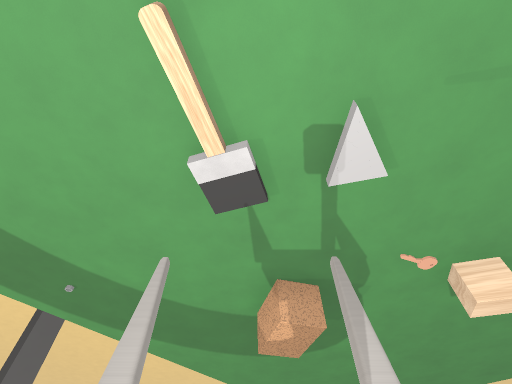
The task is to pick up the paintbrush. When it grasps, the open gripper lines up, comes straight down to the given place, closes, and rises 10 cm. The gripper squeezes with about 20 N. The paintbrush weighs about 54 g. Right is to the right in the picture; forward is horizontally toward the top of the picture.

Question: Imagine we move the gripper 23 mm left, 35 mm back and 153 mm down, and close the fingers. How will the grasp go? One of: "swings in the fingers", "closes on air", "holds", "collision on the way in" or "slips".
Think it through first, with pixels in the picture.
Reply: Open fingertips: [186, 152] and [266, 152]
Their height above the table: 7 mm
Way in: clear.
The fingers overlap it by 6 mm from their tips.
Width at the pads: 42 mm
Once gripped, the pads press on it about 20° from head-on.
Weight: about 54 g
Center of mass: [216, 151], 8 mm horizontally from the middle of where it's gripped
The pads can hold that.
Answer: holds

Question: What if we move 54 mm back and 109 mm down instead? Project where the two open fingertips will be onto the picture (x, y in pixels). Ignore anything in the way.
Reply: [208, 197] and [294, 197]

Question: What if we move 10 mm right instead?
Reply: [190, 260] and [351, 259]
